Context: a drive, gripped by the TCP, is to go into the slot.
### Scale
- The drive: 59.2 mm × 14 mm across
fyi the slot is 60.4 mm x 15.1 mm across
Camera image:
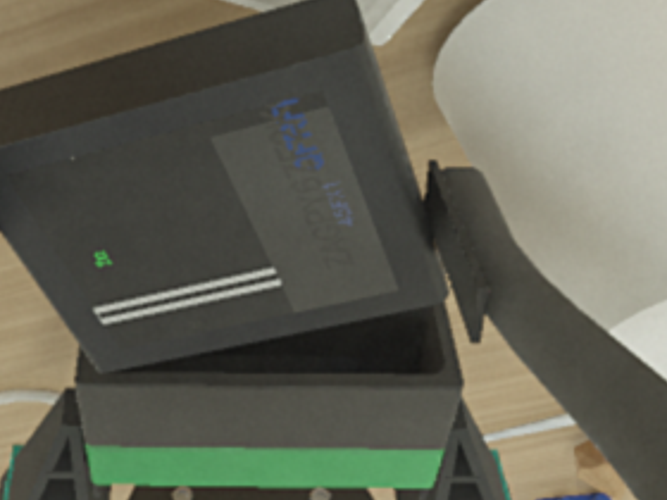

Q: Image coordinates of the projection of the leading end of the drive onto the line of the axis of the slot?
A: (268, 289)
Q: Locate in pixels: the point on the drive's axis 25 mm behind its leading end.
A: (210, 201)
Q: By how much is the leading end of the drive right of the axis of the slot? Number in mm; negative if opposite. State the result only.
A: -0.7
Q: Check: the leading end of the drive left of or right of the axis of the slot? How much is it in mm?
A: 0.7 mm left
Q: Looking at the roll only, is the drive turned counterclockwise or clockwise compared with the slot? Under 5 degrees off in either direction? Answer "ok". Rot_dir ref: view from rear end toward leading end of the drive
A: ok
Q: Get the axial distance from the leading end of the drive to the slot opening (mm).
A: 12.9
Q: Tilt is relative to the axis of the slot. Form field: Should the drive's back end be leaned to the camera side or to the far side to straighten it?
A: The back end should be leaned 3° to the camera side.
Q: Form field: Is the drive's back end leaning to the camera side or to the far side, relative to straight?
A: The back end leans 3° to the far side.
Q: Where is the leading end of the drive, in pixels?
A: (263, 304)
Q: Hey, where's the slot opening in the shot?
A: (265, 333)
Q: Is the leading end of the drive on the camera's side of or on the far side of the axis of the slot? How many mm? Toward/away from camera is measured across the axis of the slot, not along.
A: 2.8 mm to the camera's side
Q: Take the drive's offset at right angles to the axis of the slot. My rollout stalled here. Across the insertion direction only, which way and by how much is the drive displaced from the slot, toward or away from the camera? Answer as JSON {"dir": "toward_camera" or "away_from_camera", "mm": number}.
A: {"dir": "toward_camera", "mm": 2.8}
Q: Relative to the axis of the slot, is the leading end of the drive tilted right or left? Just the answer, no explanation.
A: right
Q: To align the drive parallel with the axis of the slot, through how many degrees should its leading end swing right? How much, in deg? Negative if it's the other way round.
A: -20
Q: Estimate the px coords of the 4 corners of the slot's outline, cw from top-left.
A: (98, 295), (431, 297), (448, 374), (89, 372)
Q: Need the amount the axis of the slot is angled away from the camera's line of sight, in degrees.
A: 32
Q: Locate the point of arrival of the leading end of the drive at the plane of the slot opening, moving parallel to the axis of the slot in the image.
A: (261, 347)
